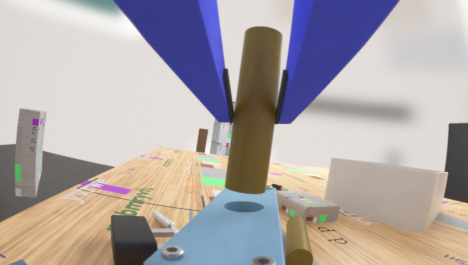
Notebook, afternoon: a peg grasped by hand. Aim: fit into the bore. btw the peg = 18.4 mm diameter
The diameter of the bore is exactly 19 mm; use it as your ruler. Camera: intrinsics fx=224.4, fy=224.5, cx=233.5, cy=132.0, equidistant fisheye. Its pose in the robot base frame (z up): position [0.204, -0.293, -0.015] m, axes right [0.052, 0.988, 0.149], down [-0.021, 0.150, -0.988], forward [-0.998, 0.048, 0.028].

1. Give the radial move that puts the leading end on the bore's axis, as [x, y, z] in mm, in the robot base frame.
[-3.4, 0.1, -0.1]
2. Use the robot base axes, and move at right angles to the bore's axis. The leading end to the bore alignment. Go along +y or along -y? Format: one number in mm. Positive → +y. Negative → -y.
0.1
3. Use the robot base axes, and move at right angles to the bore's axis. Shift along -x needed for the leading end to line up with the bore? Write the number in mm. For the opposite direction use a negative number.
3.4
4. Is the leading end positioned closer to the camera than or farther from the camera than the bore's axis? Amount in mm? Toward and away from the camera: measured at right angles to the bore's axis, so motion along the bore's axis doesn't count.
3.4 mm closer
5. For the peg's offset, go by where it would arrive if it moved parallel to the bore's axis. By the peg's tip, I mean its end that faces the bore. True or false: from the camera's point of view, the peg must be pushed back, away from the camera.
True
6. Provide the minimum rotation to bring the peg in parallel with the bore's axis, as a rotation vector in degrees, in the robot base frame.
[6, -1, 0]
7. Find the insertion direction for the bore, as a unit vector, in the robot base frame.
[0.02, 0.12, -0.99]
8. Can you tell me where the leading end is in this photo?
(245, 188)
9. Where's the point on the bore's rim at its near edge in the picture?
(243, 212)
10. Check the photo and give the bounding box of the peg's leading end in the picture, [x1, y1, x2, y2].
[224, 183, 265, 194]
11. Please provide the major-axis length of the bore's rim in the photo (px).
41
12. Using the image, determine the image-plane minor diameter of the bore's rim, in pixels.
11
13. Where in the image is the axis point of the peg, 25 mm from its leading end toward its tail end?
(252, 133)
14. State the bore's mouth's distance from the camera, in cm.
10.7 cm
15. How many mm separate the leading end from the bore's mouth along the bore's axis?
9.2 mm
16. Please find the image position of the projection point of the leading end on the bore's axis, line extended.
(244, 187)
